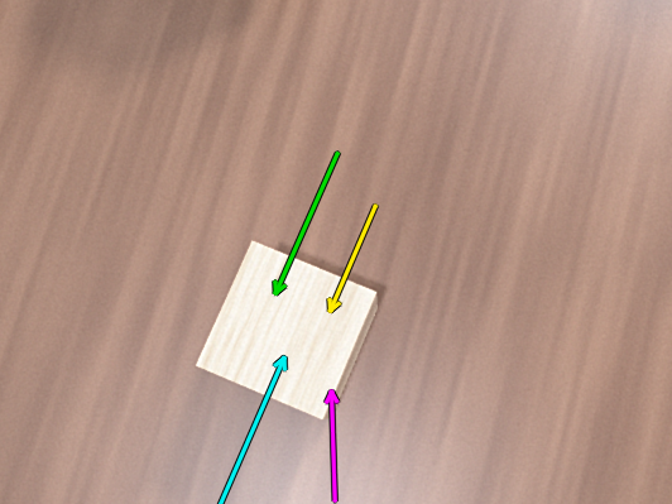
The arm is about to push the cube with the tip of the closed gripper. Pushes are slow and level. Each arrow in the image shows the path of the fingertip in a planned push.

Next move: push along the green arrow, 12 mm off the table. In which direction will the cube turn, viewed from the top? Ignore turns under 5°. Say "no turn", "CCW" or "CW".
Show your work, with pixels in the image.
The push goes from (337, 153) to (275, 293).
In the image, it goes mostly down.
The center of mass is at (294, 334).
The push's line passes left of the center of mass.
Pushing down, left of the center of mass, turns it counterclockwise.
Answer: CCW
